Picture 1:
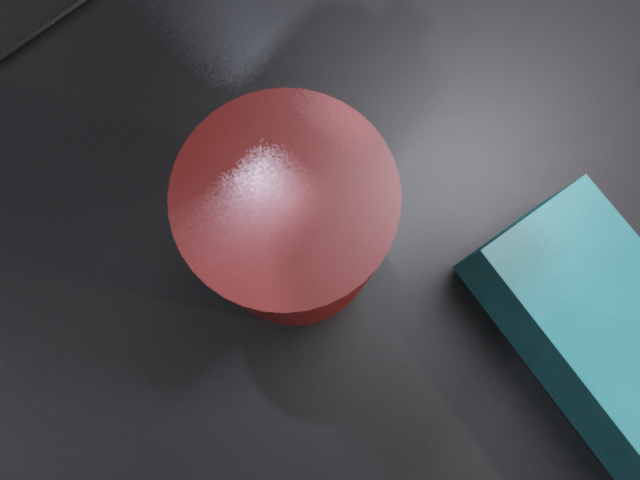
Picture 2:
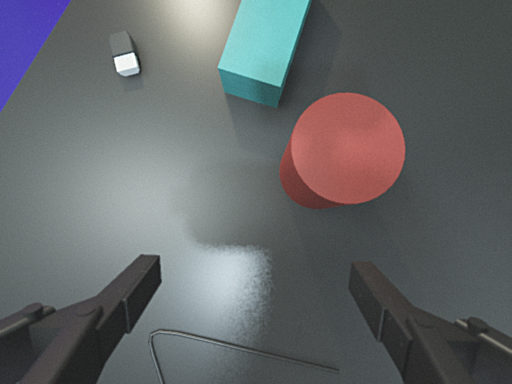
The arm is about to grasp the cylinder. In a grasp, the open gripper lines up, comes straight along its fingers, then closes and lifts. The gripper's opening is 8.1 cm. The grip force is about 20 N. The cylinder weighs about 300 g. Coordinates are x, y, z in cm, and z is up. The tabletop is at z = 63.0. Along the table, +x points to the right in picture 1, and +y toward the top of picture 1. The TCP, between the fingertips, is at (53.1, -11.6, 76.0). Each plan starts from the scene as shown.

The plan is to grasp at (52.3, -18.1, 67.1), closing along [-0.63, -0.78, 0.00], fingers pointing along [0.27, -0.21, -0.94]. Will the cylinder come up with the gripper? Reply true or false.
false

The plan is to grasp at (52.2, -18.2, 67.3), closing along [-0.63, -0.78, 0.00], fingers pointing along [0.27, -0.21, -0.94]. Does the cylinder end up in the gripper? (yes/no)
no

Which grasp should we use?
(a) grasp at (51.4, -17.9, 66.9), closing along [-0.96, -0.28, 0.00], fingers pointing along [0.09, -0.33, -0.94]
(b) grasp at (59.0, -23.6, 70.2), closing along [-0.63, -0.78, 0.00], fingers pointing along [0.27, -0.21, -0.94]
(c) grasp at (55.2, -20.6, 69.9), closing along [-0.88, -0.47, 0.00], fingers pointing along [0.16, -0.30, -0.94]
(c)
